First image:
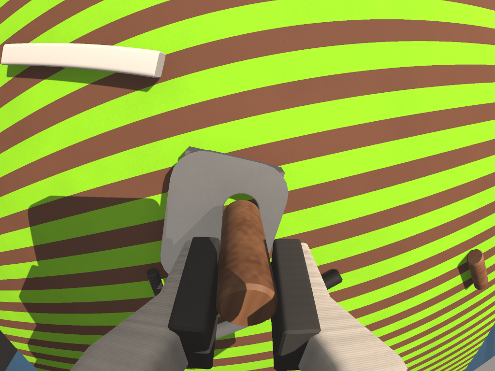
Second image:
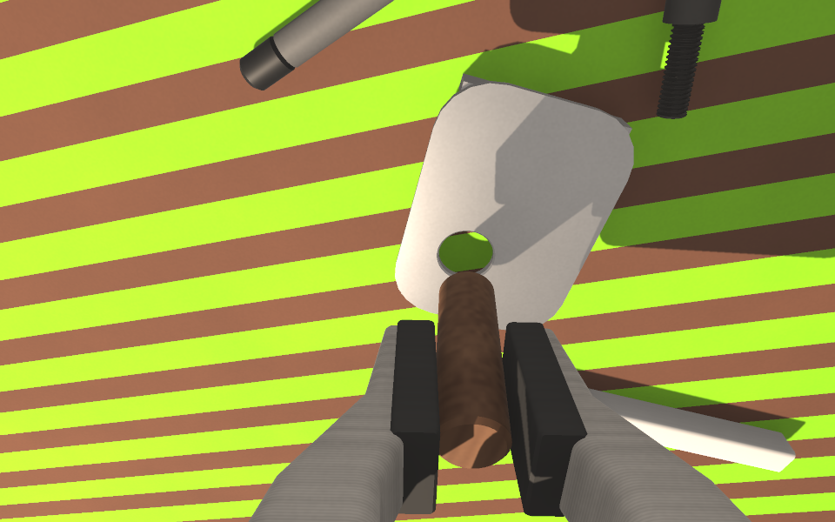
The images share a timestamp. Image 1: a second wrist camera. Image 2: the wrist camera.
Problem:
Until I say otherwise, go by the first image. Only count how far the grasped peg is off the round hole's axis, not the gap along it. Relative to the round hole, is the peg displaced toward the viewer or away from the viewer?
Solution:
Toward the viewer
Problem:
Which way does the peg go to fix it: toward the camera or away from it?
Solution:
Away from the camera, 3 mm.
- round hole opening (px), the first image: (241, 210)
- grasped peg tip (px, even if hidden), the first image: (241, 216)
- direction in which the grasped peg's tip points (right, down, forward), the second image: [0.06, -0.53, 0.84]
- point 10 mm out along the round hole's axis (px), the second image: (466, 279)
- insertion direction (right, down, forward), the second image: [0.06, -0.53, 0.84]
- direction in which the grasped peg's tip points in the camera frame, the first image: [-0.04, -0.34, 0.94]
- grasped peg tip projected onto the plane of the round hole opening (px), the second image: (465, 266)
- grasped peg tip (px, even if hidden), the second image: (466, 292)
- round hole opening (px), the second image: (465, 256)
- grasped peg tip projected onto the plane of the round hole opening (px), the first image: (240, 203)
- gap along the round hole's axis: 11 mm
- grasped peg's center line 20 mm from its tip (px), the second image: (468, 353)
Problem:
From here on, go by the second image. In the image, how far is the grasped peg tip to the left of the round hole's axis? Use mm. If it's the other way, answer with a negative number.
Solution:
0
